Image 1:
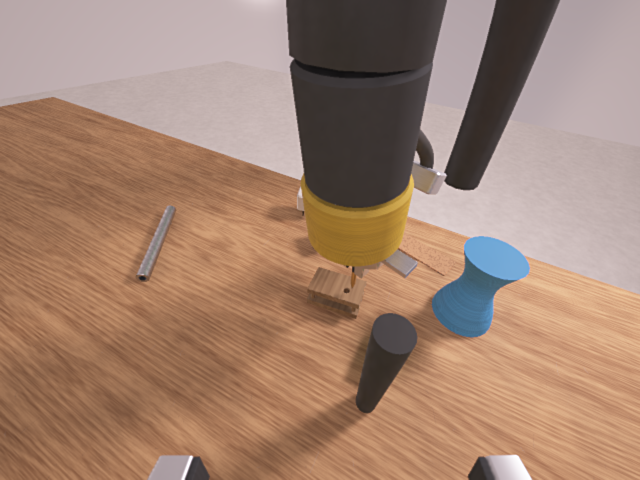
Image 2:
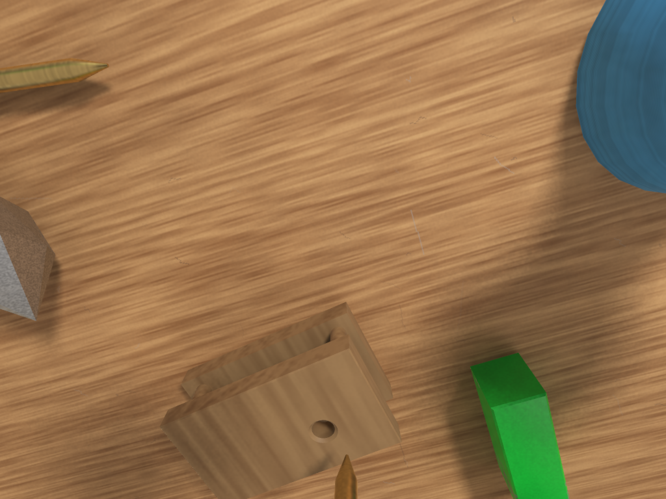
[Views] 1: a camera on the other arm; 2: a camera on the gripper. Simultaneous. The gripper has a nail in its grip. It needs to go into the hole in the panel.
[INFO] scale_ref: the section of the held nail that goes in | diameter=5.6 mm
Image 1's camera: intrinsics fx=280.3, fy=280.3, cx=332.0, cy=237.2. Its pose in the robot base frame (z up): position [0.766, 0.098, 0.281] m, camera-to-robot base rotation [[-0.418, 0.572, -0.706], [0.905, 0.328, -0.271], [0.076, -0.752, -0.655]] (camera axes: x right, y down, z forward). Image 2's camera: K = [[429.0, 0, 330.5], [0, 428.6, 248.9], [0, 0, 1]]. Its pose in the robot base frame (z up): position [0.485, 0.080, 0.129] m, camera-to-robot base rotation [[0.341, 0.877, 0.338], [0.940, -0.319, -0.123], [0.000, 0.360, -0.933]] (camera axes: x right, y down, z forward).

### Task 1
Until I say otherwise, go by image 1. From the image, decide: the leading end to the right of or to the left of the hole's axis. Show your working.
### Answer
Leading end at [352, 288], hole at [346, 290]
Gap along the axis ≈ 9.2 mm
Pushed straight in, it lands at [351, 293]
Its miss has a component of 5.2 px to the right
Scale that way ≈ 0.9 px/mm
Offset = 5.2 / 0.9 = 5.8 mm
Answer: right
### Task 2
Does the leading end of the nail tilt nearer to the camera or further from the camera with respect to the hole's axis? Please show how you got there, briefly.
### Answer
Leading end at [352, 288]
20 mm back along its center line: [354, 275]
If it were straight, that would be at [354, 276]
The difference has a component of 0.8 px further from the camera
At about 0.72 px/mm, that's 0.8 / 0.72 = 1.1 mm
Its rear end leans asin(1.1 / 20) = 3° that way, so its leading end points nearer to the camera
Answer: nearer
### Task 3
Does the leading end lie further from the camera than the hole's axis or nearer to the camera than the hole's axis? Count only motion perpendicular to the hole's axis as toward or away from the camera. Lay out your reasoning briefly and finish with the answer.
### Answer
Image 1: leading end at [352, 288], hole at [346, 290]
Image 2: leading end at [346, 455], hole at [323, 431]
Let g be the gap along the axis, d the offset away from image 1's camera, and s the offset to the right in image 1
s ≈ 5.8 mm
In image 1 it looks 3.4 mm out along the axis: 0.63 g + 0.78 d - 0.01 s = 3.4
In image 2 it looks 5.8 mm out along the axis: 0.7 g - 0.58 d - 0.42 s = 5.8
Solving: g = 9.2 mm, d = -3.0 mm
Answer: nearer
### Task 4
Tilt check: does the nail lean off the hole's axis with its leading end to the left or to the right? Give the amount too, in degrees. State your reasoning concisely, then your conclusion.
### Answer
Leading end at [352, 288]
20 mm back along its center line: [354, 275]
If it were straight, that would be at [354, 276]
The difference has a component of 0.6 px to the left
At about 0.97 px/mm, that's 0.6 / 0.97 = 0.6 mm
Its rear end leans asin(0.6 / 20) = 2° that way, so its leading end points to the right
Answer: 2° right
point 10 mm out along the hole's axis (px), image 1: [347, 284]
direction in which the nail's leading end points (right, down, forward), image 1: [-0.06, 0.79, 0.61]
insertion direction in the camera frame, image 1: [-0.08, 0.75, 0.65]
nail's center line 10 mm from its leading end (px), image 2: [346, 487]
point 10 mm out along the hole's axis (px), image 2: [322, 460]
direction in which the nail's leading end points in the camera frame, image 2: [0.05, -0.33, 0.94]
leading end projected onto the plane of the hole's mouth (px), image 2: [345, 429]
